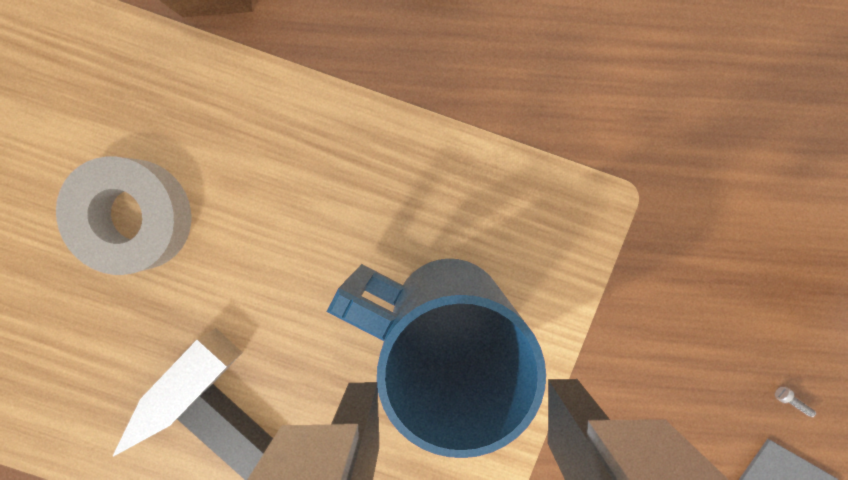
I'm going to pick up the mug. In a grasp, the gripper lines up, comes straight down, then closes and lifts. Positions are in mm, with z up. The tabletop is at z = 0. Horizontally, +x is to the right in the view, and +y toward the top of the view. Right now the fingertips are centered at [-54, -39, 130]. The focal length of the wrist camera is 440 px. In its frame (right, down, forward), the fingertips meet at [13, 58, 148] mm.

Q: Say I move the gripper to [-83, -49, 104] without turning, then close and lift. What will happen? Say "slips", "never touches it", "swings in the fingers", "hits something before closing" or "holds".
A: never touches it

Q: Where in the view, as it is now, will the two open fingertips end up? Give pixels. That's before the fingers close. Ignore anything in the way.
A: [313, 405] and [456, 403]

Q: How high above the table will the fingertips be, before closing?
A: 104 mm
